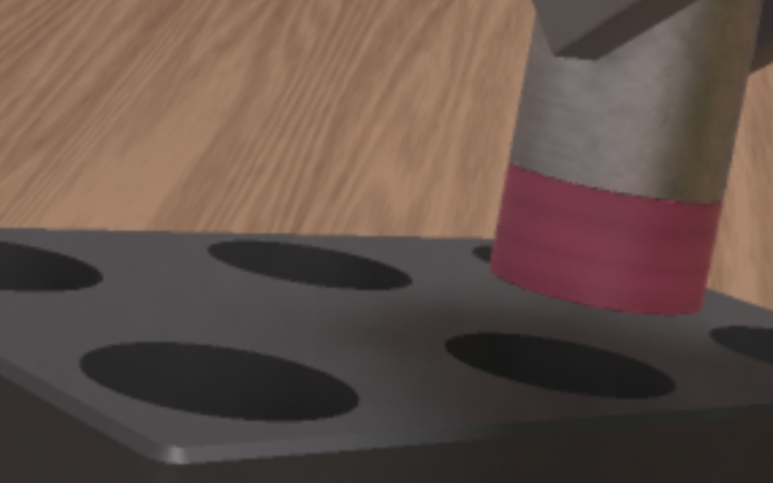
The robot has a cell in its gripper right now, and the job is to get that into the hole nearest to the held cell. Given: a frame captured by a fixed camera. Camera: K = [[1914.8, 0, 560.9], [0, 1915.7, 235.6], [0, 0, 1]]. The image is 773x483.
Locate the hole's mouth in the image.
(560, 364)

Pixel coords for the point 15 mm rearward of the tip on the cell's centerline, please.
(618, 166)

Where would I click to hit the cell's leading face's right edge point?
(701, 309)

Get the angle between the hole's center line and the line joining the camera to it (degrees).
78

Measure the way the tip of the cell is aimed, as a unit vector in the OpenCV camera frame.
[-0.18, 0.97, 0.15]

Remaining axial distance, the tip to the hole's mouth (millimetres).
8.9 mm

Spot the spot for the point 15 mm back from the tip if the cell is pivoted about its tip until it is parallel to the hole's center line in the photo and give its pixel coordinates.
(617, 166)

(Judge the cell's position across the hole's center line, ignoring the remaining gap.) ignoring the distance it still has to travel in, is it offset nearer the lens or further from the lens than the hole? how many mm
further from the lens, 3.9 mm

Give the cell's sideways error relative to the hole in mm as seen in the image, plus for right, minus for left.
+2.4 mm

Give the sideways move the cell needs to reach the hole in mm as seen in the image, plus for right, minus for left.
-2.4 mm

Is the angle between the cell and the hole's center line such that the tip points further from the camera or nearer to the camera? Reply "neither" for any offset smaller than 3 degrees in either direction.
neither

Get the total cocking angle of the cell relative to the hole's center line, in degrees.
0
